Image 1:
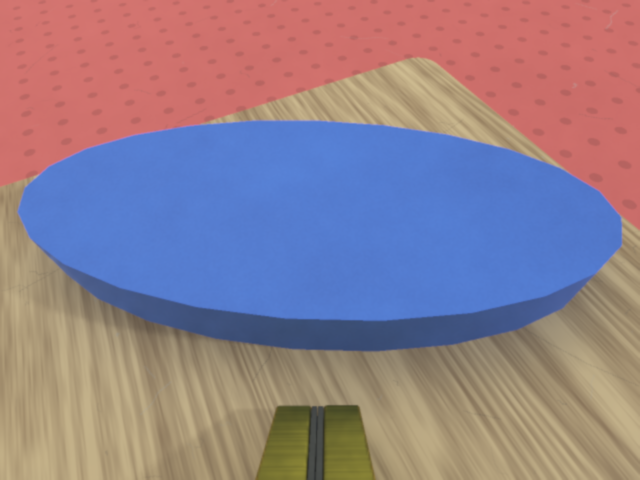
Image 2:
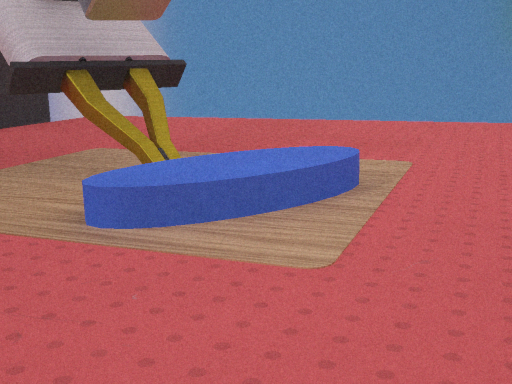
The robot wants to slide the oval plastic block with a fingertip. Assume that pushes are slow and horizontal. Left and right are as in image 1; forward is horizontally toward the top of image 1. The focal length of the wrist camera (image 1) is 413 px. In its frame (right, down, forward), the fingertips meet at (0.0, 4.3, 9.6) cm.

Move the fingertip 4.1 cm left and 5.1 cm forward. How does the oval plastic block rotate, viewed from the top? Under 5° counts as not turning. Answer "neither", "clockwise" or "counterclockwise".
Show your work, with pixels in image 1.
The push goes from (318, 423) to (186, 248).
In image 1, it goes mostly up.
The center of mass is at (306, 222). Projected to the push's height, it's at (307, 233).
The push's line passes left of the center of mass.
Pushing up, left of the center of mass, turns it clockwise.
Answer: clockwise

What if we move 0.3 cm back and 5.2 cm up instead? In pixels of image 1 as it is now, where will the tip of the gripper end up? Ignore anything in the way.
(302, 350)
